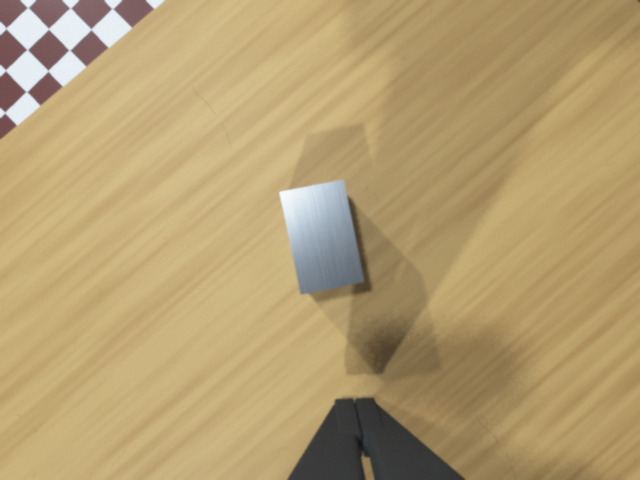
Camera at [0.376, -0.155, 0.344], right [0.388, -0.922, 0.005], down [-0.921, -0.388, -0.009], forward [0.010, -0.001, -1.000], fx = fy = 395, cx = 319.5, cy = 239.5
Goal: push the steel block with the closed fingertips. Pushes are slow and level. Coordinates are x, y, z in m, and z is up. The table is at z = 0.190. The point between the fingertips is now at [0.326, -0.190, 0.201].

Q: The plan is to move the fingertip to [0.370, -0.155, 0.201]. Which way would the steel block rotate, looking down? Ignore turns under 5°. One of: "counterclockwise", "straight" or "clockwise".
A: clockwise

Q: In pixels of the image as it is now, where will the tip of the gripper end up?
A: [312, 260]

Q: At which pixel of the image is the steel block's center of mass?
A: [321, 237]
